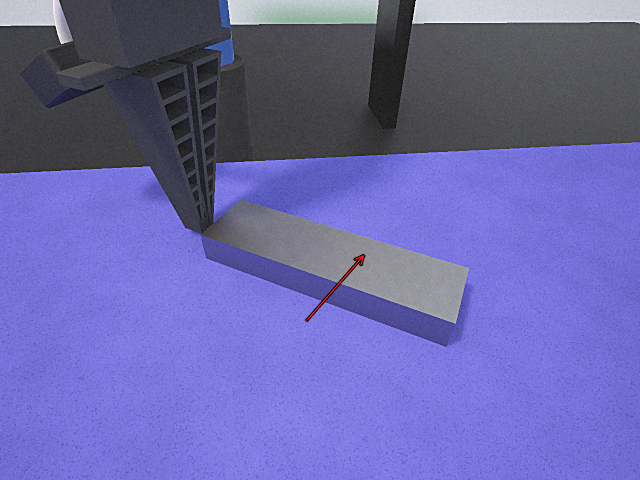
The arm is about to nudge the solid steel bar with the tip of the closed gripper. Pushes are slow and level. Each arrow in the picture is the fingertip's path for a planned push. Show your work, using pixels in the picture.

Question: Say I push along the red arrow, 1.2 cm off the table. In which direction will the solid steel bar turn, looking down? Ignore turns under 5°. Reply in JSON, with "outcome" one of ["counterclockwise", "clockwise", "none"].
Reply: Center of mass: (329, 262)
Path: (307, 320) to (363, 256)
Looking along the push, its line passes 1.5 cm right of the center of mass.
Pushing on the right turns it counterclockwise.
Answer: {"outcome": "counterclockwise"}
